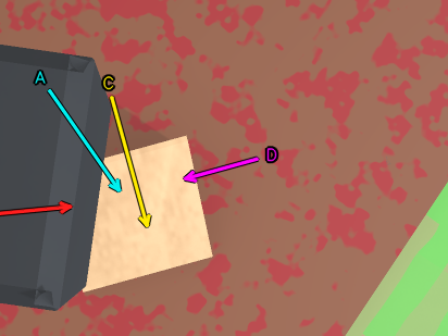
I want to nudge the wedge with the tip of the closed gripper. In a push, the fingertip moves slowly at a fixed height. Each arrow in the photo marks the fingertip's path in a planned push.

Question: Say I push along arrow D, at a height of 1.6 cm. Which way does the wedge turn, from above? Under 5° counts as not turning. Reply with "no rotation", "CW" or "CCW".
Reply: no rotation
